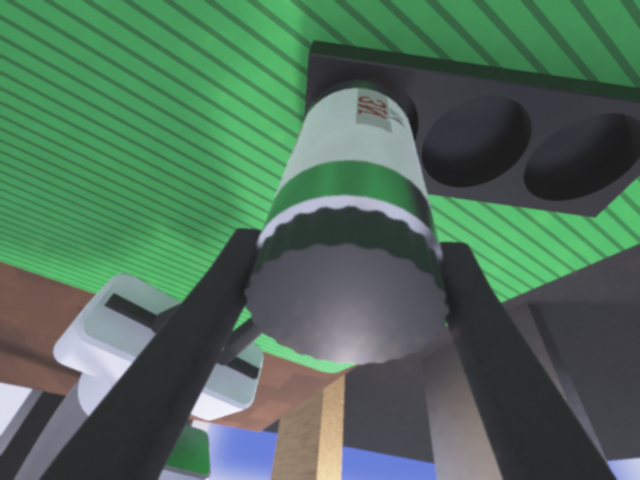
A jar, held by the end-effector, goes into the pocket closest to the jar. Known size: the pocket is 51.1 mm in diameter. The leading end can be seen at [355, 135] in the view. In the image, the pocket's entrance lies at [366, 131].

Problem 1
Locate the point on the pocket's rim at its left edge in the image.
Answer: [316, 133]
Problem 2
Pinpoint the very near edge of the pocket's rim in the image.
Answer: [367, 78]
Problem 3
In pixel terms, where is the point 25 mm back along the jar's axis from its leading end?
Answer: [353, 160]
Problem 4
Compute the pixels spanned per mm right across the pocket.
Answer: 2.0
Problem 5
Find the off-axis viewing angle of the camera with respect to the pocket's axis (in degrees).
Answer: 28
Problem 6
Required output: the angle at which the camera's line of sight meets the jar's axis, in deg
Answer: 24
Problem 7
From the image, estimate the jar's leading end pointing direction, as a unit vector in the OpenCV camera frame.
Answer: [0.11, -0.67, 0.73]
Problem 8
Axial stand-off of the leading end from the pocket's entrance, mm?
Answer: 9.3 mm
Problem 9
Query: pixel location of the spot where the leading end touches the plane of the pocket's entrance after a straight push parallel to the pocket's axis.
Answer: [355, 125]
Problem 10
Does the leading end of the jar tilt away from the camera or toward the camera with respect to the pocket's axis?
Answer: Away
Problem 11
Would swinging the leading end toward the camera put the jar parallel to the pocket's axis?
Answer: Yes
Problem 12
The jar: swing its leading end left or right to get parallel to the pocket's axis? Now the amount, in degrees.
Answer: 1° left
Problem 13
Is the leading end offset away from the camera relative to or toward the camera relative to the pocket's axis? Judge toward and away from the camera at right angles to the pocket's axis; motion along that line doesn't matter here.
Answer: Toward
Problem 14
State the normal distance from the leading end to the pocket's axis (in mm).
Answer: 6.3
